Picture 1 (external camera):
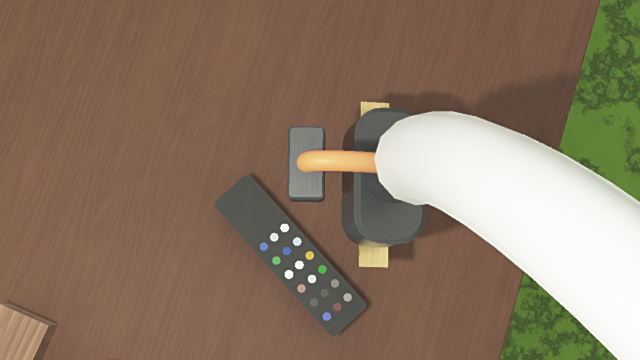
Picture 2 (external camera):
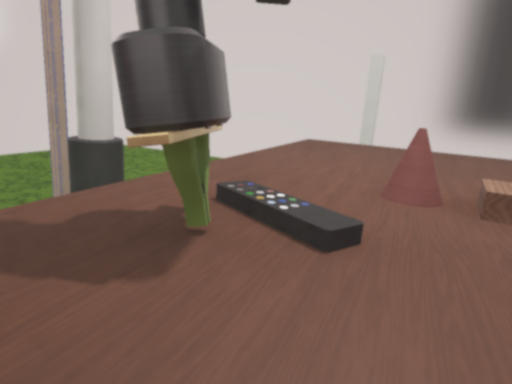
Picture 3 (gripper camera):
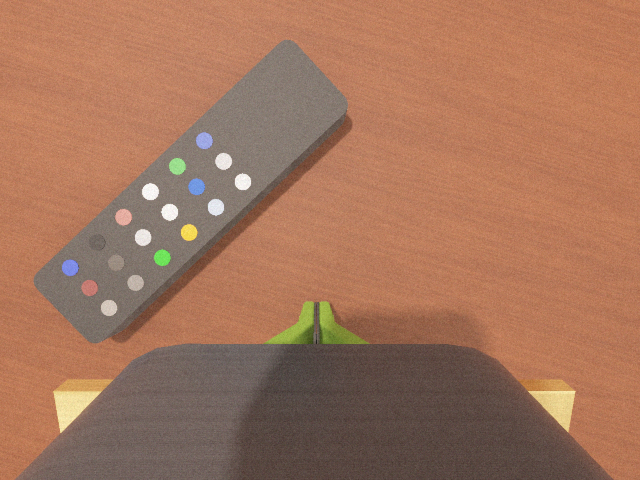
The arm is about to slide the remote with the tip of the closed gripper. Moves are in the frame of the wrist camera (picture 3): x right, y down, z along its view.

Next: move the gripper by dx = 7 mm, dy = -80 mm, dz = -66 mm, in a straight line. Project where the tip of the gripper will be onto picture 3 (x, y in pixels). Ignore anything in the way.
[338, 79]

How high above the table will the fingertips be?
70 mm

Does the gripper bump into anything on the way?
No.
